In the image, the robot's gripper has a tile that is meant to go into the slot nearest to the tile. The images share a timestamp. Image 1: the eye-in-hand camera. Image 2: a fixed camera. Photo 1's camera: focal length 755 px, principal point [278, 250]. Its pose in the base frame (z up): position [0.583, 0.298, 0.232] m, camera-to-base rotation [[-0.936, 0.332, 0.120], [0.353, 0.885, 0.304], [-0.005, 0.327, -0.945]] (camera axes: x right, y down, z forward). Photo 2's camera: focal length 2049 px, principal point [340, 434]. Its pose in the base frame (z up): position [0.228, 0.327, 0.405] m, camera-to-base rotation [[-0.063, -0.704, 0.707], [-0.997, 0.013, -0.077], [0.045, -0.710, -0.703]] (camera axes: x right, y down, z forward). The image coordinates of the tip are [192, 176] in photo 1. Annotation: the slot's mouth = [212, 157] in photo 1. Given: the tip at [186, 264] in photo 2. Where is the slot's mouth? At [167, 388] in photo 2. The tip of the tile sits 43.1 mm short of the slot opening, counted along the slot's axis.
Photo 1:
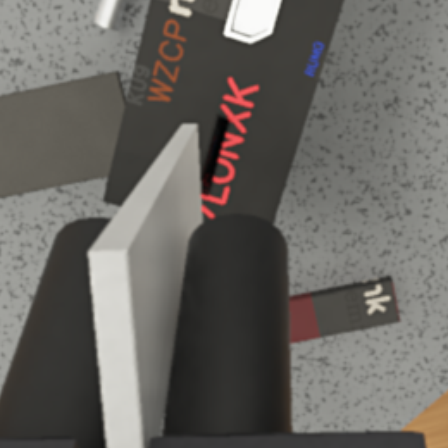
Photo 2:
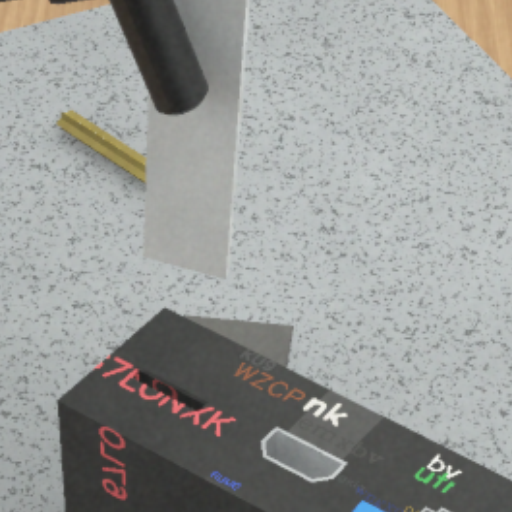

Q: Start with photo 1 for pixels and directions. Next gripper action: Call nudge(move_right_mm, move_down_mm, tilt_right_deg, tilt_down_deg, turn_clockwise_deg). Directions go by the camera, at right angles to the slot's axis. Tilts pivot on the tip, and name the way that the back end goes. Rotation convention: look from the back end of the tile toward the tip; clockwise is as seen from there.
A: nudge(0.2, 5.3, -3, 4, 18)
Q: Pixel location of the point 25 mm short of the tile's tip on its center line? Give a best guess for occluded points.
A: [184, 200]
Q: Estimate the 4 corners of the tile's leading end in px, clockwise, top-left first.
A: [182, 124], [197, 123], [202, 226], [188, 226]
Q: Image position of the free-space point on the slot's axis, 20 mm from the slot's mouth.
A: [205, 175]
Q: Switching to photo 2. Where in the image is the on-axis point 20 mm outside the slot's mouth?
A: [166, 331]
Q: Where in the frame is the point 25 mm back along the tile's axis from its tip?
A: [190, 188]
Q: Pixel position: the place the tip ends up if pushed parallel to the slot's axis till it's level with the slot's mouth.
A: [187, 393]
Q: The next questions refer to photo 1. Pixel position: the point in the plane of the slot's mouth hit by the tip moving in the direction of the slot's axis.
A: [211, 137]
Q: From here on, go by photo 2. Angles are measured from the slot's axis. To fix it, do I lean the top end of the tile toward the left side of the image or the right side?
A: Left side
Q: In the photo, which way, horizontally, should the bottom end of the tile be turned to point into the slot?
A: Right
